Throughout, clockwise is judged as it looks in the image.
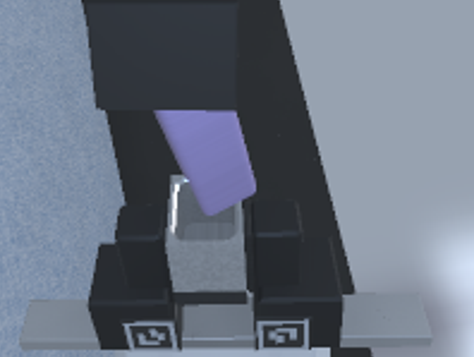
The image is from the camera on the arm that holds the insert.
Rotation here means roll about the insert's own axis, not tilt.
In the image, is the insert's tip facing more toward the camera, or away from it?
away
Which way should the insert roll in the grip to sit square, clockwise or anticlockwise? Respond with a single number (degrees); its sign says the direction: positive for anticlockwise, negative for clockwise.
-20.7
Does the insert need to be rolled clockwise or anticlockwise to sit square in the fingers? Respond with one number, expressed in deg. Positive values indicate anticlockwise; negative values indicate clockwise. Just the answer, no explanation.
-20.7
